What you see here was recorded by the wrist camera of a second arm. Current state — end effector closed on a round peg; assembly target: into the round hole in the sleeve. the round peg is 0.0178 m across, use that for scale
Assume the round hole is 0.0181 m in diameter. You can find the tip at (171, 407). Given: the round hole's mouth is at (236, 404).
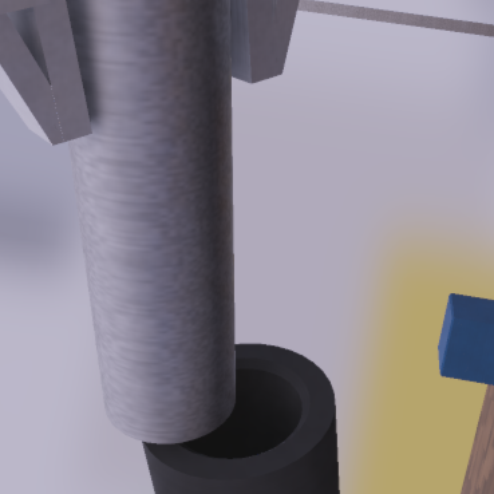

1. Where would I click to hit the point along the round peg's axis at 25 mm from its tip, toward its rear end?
(159, 250)
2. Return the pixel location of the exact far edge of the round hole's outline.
(227, 364)
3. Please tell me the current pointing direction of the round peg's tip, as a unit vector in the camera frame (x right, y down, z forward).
[-0.03, 0.82, 0.57]
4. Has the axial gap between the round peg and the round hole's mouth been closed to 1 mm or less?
Yes
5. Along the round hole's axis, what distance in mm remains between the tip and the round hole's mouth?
0.8 mm
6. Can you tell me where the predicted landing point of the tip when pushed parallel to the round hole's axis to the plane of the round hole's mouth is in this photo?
(172, 411)
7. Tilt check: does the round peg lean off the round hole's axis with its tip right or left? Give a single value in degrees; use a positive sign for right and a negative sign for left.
-6
